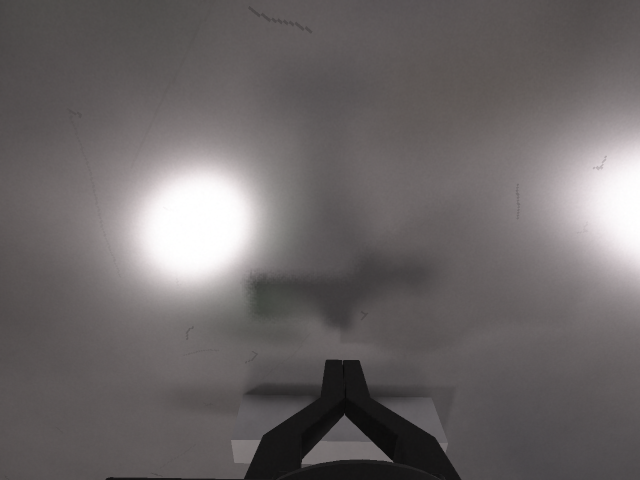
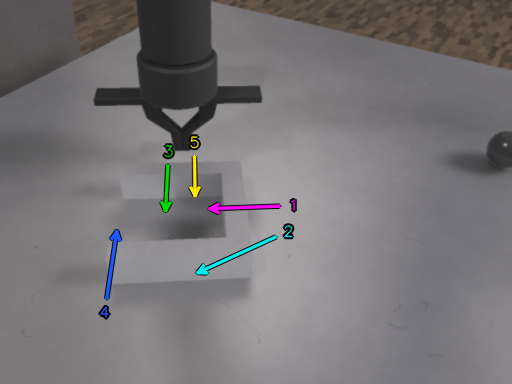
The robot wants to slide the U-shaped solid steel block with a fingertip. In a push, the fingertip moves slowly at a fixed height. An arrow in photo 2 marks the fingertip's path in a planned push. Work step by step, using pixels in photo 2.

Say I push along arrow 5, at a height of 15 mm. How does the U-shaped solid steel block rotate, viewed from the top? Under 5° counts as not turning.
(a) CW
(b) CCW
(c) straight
Center of mass: (196, 216)
Path: (194, 156) to (195, 195)
Looking along the push, its line passes 1 mm right of the center of mass.
That leaves almost no lever to turn it.
Answer: c
